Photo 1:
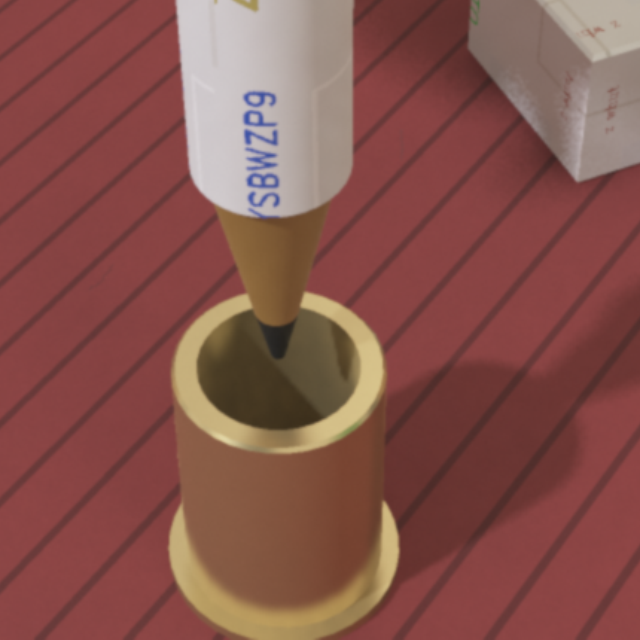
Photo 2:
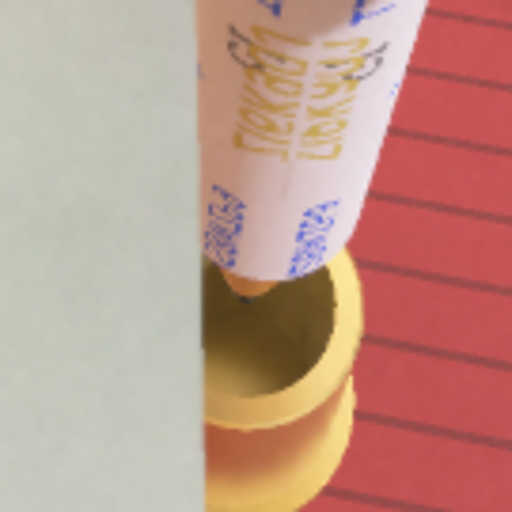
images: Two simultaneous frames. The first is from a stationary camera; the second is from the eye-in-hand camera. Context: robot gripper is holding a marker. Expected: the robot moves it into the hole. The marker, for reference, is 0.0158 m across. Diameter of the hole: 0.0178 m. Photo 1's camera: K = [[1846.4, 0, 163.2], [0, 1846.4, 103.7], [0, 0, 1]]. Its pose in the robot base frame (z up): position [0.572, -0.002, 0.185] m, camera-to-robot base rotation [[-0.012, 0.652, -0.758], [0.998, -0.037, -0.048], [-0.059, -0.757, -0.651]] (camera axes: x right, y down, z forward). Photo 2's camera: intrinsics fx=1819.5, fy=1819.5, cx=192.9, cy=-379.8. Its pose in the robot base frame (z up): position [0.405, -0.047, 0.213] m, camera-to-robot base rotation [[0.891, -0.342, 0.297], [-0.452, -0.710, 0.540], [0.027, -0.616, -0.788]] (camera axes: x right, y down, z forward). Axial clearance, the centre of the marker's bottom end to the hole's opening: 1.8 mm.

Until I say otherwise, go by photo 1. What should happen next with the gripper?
It's lined up and straight, so push it straight in.
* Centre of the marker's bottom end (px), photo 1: (278, 353)
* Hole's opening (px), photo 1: (278, 365)
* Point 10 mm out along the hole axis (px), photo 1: (276, 301)
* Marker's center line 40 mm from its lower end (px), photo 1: (267, 70)
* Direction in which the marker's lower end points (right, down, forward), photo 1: [0.07, 0.75, 0.66]
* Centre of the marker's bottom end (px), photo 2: (245, 295)
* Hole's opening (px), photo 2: (245, 301)
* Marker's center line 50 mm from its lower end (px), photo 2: (288, 78)
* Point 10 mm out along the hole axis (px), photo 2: (250, 266)
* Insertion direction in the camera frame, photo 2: [-0.03, 0.62, 0.79]
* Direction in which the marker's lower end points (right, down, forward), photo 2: [-0.04, 0.62, 0.79]
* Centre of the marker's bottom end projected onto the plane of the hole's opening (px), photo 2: (244, 301)
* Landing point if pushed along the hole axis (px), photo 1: (278, 364)
